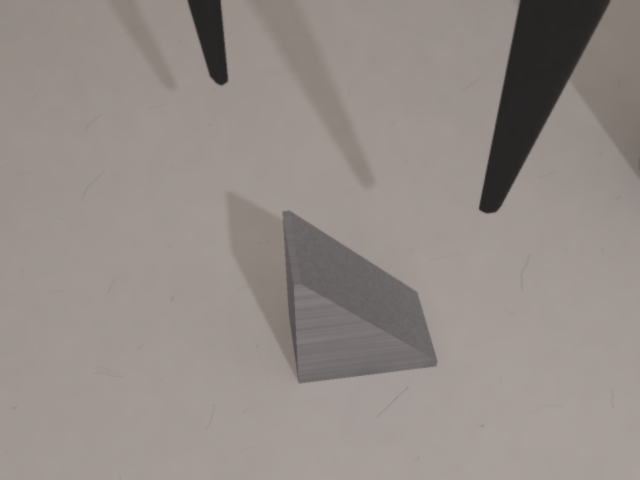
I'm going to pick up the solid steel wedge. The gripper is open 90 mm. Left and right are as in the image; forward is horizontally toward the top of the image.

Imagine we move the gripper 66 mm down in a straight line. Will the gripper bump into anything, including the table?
Yes.
